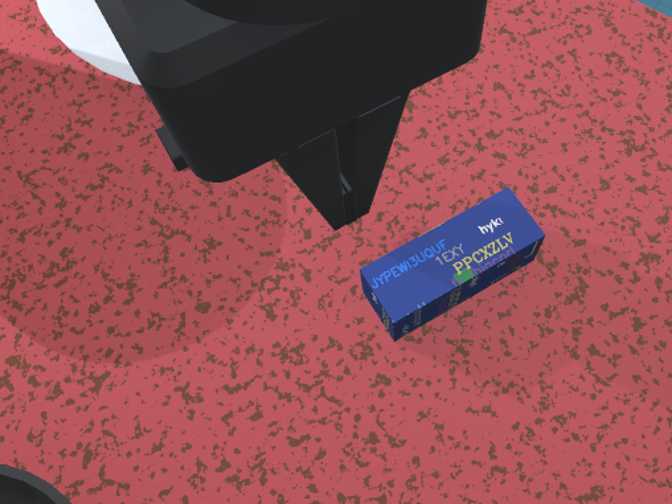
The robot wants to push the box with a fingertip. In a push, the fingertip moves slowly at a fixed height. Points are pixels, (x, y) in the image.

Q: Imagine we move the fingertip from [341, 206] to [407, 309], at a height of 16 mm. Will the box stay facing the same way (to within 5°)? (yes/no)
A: no
